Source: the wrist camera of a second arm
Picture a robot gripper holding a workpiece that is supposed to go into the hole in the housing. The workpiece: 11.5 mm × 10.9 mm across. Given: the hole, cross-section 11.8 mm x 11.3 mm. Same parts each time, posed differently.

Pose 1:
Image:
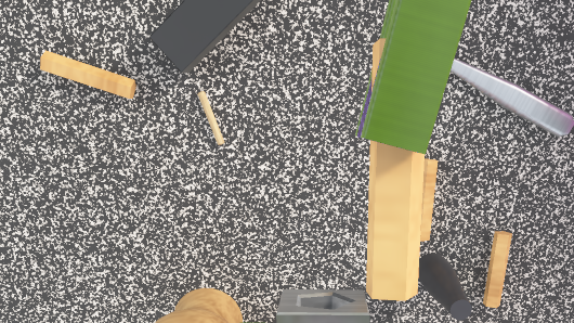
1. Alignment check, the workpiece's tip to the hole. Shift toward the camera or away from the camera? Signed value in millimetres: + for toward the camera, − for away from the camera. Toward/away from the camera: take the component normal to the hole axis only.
4.7
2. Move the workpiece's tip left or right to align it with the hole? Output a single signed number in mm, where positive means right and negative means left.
-14.6
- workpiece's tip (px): (390, 294)
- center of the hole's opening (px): (323, 300)

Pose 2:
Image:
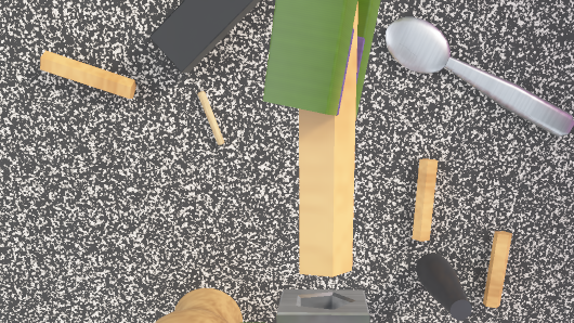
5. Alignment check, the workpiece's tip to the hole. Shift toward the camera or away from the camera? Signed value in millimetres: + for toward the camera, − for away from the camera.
0.0
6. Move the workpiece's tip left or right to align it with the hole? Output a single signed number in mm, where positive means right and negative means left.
0.0
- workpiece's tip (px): (323, 270)
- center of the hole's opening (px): (323, 300)

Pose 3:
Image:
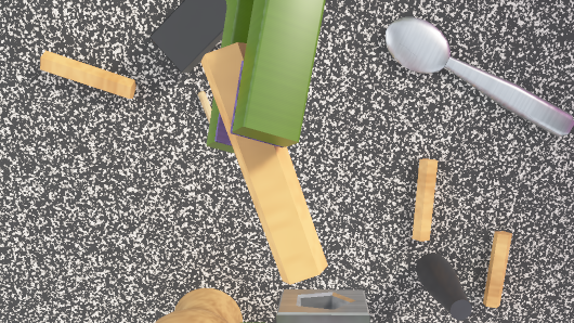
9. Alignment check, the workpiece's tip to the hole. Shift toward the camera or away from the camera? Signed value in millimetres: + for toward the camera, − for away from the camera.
14.0
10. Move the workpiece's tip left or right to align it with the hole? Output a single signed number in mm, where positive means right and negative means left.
4.1
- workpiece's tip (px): (305, 274)
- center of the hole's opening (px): (323, 300)

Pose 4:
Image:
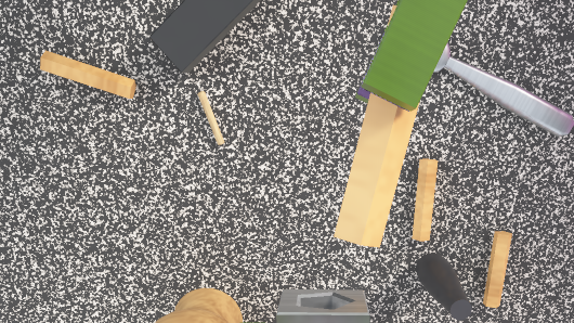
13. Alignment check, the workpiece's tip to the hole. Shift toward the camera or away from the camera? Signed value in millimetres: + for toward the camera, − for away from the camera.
18.4
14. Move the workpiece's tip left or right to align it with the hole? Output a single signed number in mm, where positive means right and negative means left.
-7.0
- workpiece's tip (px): (355, 240)
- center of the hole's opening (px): (323, 300)

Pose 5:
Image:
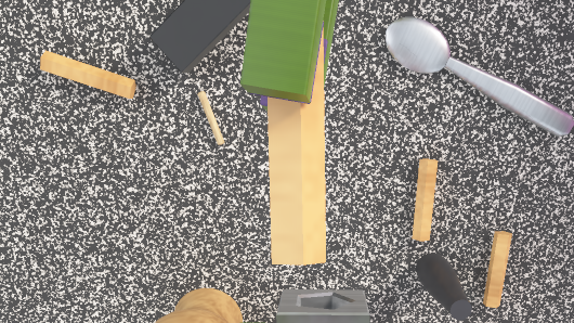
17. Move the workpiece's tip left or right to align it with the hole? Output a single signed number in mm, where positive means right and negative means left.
5.5
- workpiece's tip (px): (297, 262)
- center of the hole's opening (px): (323, 300)

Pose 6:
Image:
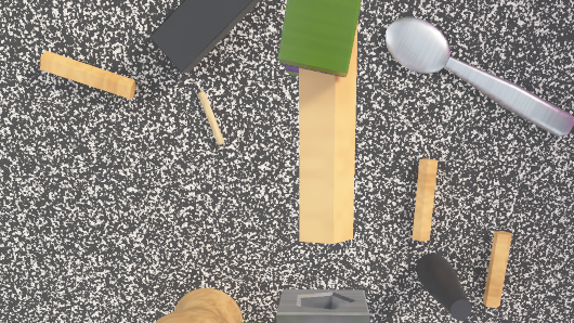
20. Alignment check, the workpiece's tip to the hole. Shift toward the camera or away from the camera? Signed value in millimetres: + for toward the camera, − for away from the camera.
0.0
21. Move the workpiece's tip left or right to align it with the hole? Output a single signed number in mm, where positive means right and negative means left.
0.0
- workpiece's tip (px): (323, 238)
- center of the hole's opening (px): (323, 300)

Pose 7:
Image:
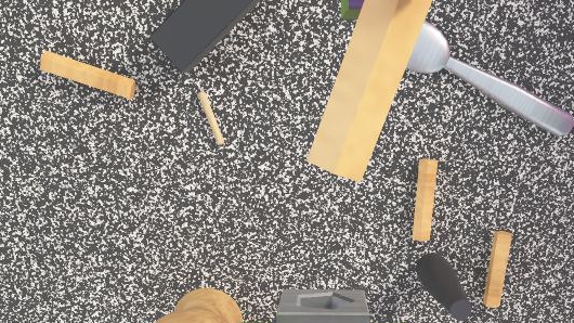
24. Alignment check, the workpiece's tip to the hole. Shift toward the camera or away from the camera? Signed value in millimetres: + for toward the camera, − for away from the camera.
0.0
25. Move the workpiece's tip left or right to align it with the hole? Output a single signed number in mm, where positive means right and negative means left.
-1.9
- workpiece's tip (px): (333, 170)
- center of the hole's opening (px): (323, 300)

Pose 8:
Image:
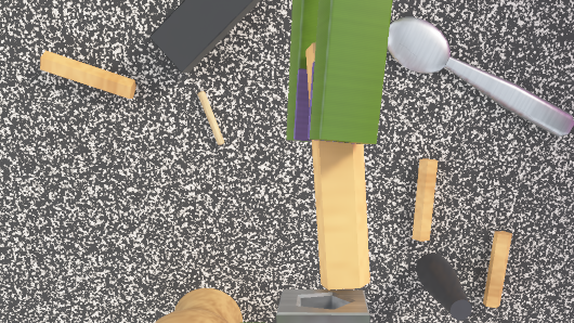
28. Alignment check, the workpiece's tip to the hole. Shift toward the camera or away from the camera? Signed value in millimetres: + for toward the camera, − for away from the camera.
10.2
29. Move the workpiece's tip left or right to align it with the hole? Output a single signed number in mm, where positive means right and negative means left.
-4.8
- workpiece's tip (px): (345, 284)
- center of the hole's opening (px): (323, 300)
